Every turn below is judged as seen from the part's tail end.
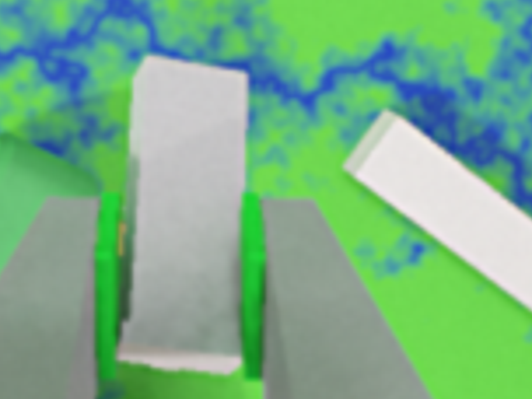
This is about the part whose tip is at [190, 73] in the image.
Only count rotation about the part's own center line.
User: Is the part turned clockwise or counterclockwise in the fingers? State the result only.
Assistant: Clockwise

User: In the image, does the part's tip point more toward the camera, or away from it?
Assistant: Away
